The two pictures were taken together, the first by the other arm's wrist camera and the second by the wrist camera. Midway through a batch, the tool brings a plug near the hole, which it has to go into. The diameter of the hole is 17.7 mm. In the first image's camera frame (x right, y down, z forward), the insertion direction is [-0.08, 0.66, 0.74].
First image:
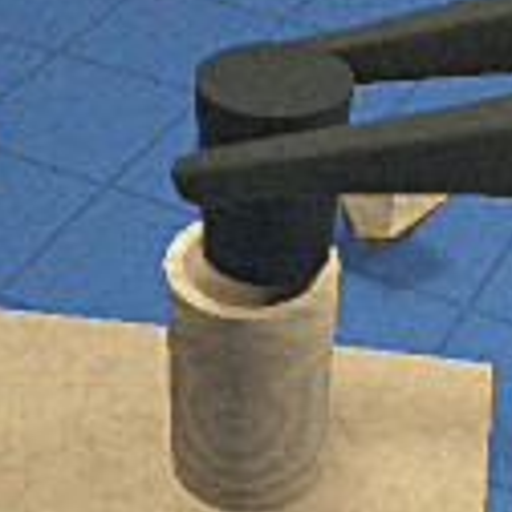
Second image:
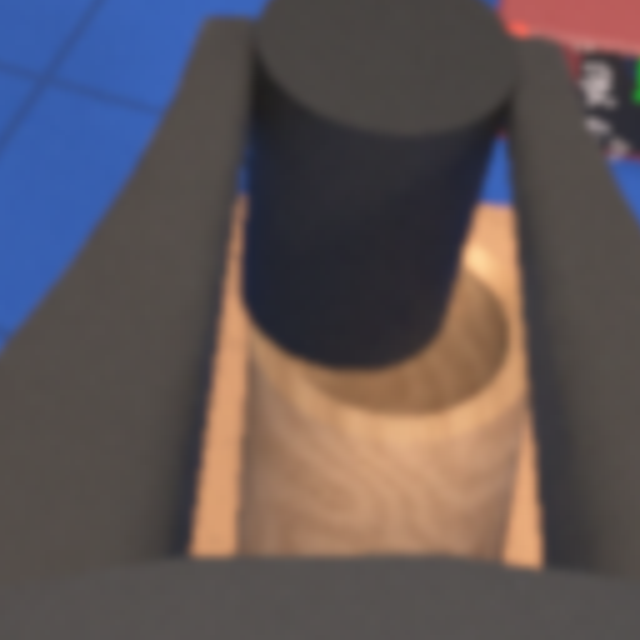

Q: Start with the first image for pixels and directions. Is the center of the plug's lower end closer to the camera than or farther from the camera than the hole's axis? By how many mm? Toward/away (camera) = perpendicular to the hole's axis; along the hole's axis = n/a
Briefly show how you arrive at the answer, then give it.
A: The first image: bottom at (266,248), hole at (251,262)
The second image: bottom at (343,290), hole at (394,325)
Let g be the gap along the axis, d the offset away from the first image's camera, and s the offset to the right in the first image
s ≈ 1.8 mm
In the first image it looks 1.8 mm out along the axis: 0.77 g + 0.63 d = 1.8
In the second image it looks -4.0 mm across the axis (right is positive): 0.97 d + 0.25 s = -4.0
Solving: g = 6.1 mm, d = -4.6 mm
=> 4.6 mm closer

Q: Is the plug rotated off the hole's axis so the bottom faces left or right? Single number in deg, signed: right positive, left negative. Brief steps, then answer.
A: Bottom at (266,248)
20 mm back along its center line: (273,106)
If it were straight, that would be at (271,112)
The difference has a component of 1.7 px right
At about 8.85 px/mm, that's 1.7 / 8.85 = 0.2 mm
Its top leans asin(0.2 / 20) = 1° that way, so its bottom points left
=> -1

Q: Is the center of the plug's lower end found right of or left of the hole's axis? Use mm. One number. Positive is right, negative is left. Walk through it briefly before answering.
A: Bottom at (266,248), hole at (251,262)
Gap along the axis ≈ 6.0 mm
Pushed straight in, it lands at (265,285)
Its miss has a component of 14.2 px right
Scale that way ≈ 7.98 px/mm
Offset = 14.2 / 7.98 = 1.8 mm
=> +1.8
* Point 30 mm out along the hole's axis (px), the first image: (257,61)
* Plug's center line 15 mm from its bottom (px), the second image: (370,139)
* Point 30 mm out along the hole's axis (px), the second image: (429,20)
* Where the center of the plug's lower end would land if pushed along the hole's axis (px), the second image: (337,347)
